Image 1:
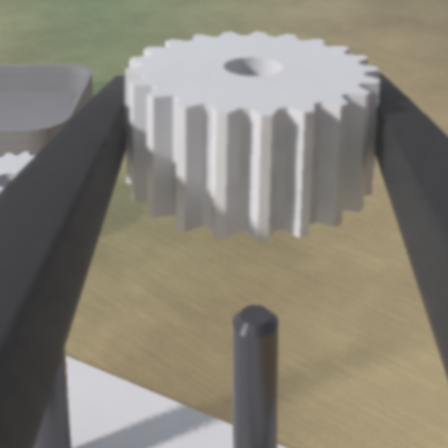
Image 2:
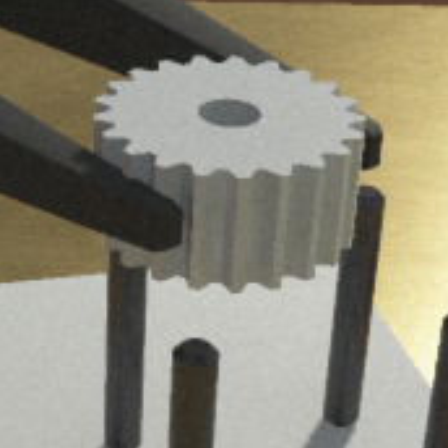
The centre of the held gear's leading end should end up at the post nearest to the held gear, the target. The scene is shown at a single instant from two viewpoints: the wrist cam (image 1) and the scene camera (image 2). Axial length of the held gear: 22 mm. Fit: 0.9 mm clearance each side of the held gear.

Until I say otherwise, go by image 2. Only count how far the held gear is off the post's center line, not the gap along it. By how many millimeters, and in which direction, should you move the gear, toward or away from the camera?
2 mm away from the camera

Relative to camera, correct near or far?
Far

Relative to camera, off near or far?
Near

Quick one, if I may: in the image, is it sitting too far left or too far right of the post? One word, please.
right

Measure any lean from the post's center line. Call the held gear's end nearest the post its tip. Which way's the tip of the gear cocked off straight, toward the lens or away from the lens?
Away
